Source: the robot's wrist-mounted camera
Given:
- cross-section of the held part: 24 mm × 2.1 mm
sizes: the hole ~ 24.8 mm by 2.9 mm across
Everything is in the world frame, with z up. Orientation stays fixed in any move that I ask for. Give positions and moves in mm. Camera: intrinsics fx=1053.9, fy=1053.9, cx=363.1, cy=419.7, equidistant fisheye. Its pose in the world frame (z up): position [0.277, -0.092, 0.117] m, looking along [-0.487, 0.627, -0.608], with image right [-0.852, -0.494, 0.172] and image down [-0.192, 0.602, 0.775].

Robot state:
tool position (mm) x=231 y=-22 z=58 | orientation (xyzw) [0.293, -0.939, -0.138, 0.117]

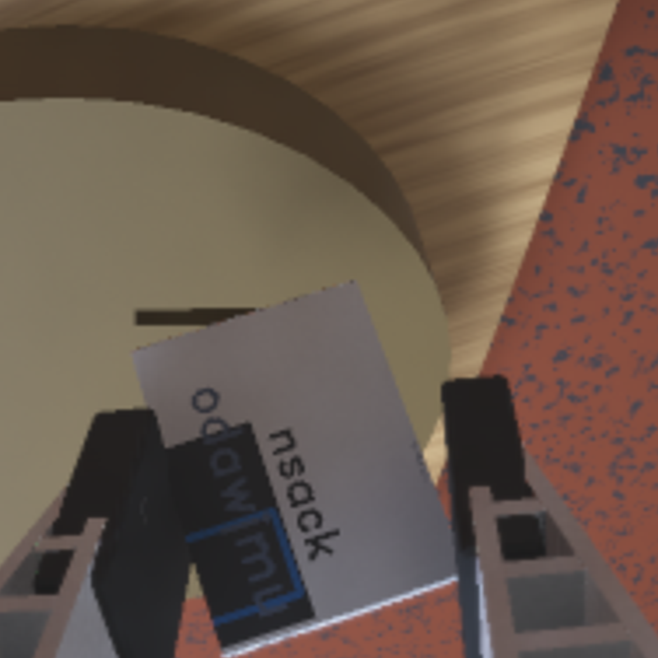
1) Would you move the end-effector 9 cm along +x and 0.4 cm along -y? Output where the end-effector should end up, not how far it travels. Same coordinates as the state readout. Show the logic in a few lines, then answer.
Now at x=231 y=-22 z=58
Move by x=90 y=-4 z=0
x: 231 + 90 = 321
y: -22 - 4 = -26
z: 58 + 0 = 58
Answer: x=321 y=-26 z=58
